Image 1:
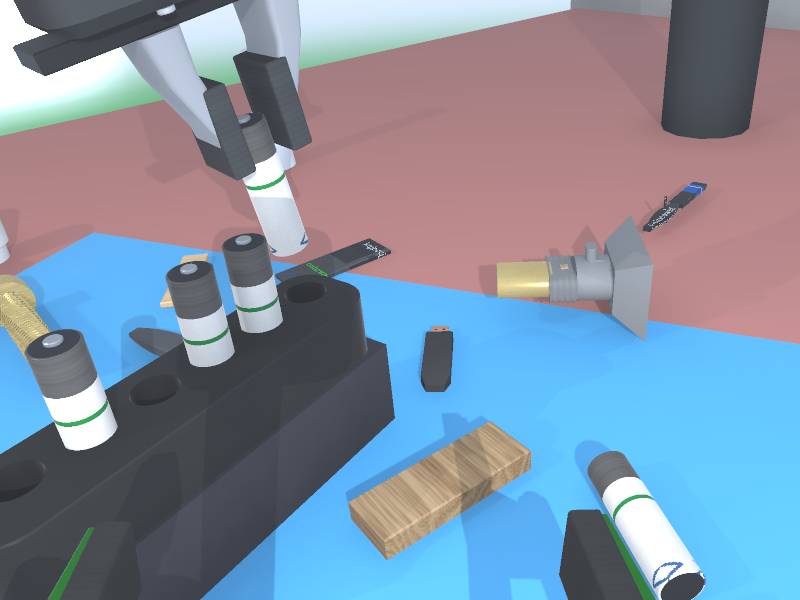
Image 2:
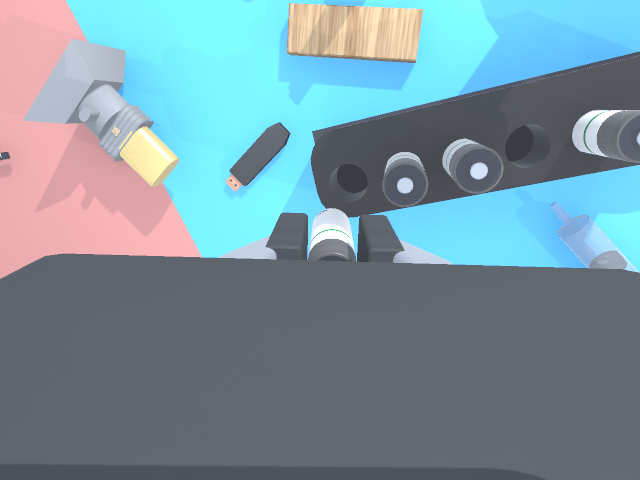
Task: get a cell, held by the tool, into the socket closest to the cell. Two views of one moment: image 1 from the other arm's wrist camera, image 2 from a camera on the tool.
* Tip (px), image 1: x=290, y=246
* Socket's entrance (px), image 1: x=305, y=292
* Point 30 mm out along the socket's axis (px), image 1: x=291, y=216
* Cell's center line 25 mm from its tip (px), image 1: x=268, y=187
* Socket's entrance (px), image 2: x=348, y=183
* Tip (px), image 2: x=331, y=226
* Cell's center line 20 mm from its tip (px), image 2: x=331, y=242
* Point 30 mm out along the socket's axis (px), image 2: x=337, y=198
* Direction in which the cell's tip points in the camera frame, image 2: [0.02, -0.32, 0.95]
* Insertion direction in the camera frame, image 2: [0.18, -0.30, 0.94]
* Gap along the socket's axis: 12 mm
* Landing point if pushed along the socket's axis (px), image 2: x=336, y=218
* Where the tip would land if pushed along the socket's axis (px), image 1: x=295, y=274
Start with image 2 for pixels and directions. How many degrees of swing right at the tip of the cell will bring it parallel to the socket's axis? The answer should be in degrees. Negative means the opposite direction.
+9
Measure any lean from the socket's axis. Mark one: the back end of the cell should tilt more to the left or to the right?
left
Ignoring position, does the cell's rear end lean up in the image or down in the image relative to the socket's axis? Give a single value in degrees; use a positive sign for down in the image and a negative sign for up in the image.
+1
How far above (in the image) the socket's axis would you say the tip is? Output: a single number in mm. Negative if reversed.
-15
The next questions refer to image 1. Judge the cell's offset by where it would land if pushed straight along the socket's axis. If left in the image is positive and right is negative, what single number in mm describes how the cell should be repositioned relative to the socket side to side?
-3 mm
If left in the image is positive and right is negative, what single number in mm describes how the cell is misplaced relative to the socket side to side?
+3 mm
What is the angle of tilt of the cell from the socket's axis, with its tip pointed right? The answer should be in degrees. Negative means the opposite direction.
+9
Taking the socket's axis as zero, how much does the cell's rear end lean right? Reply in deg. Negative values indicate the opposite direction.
-9
